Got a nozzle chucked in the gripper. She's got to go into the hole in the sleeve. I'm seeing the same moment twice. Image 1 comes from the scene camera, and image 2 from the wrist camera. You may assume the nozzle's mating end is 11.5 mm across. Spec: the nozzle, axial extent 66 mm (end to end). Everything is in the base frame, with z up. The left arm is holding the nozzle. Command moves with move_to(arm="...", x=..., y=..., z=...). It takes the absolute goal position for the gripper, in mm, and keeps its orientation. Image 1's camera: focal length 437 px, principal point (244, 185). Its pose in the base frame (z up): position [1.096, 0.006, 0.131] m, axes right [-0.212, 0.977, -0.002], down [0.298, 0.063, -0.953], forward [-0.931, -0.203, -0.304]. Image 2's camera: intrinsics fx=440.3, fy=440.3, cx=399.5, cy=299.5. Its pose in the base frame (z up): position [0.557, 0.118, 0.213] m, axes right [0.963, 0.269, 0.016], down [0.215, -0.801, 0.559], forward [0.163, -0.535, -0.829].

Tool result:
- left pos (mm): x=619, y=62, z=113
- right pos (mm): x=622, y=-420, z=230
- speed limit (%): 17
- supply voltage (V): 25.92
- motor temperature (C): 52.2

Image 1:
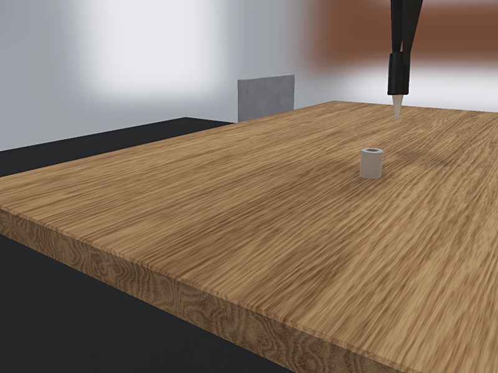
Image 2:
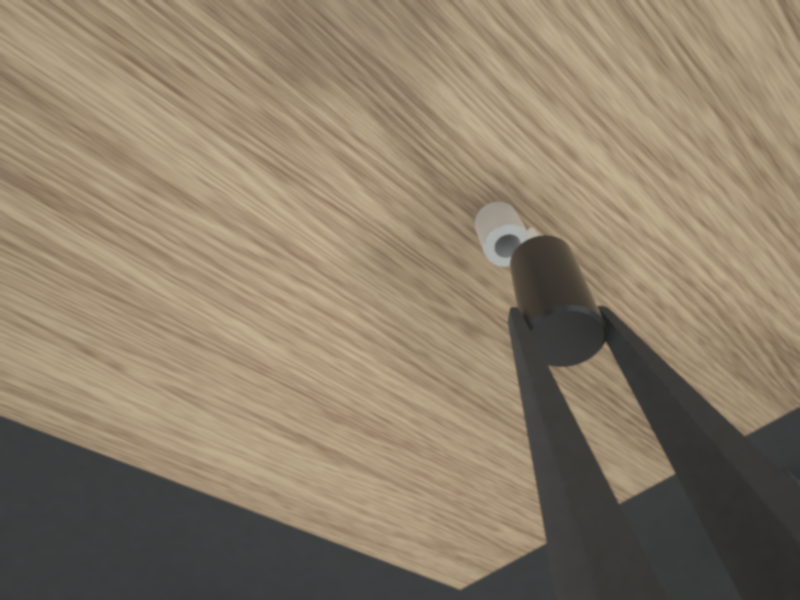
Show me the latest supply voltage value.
25.92 V
